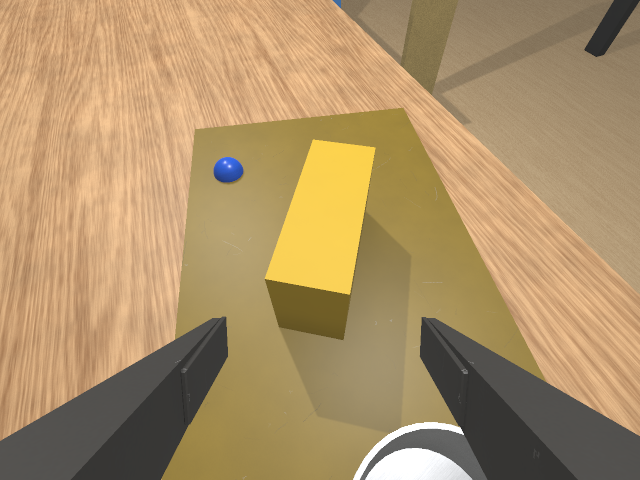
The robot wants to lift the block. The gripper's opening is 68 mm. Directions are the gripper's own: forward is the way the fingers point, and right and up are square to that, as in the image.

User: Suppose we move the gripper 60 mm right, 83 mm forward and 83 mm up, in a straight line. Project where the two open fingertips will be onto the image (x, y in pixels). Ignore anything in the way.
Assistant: (370, 130) and (494, 129)

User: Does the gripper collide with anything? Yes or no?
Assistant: No

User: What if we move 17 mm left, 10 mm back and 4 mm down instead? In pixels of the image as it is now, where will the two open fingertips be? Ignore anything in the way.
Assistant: (167, 362) and (376, 363)

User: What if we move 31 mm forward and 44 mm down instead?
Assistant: (250, 394) and (396, 394)
